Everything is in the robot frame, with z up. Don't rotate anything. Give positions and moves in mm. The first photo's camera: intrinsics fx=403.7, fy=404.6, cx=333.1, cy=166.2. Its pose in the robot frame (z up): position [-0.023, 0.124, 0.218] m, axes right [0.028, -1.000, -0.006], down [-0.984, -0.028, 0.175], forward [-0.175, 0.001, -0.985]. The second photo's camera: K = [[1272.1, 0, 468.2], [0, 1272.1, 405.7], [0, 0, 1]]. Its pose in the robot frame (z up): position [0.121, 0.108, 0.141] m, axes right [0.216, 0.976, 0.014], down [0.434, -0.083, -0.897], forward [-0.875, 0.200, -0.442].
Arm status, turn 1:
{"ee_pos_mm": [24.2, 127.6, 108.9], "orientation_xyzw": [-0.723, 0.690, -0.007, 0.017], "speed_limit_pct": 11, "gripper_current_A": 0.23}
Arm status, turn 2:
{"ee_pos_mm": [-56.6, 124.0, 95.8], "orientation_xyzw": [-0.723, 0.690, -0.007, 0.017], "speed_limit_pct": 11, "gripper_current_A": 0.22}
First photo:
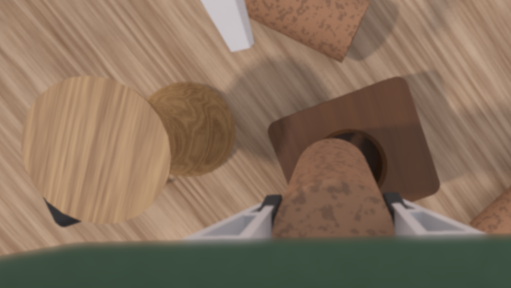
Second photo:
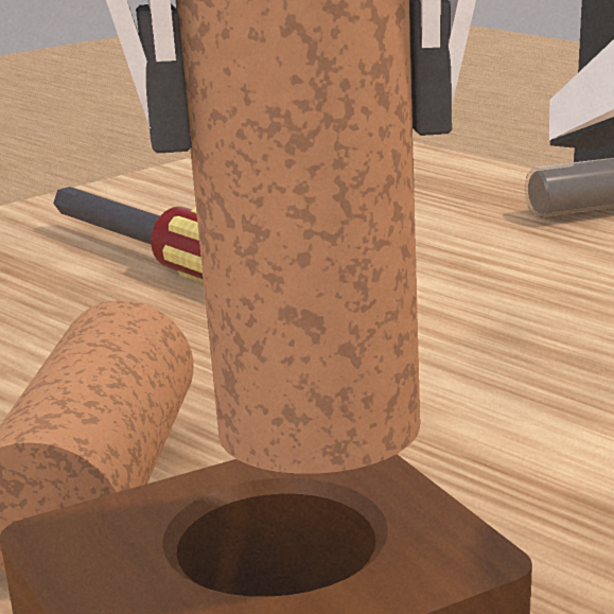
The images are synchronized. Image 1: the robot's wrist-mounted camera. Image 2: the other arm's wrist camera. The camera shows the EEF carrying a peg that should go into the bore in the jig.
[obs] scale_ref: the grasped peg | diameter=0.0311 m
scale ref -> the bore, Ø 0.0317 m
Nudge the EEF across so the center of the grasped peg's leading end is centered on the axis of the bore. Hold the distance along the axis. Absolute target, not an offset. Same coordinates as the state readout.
[-56.2, 116.3, 95.8]
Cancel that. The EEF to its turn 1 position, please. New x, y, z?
[24.2, 127.6, 108.9]
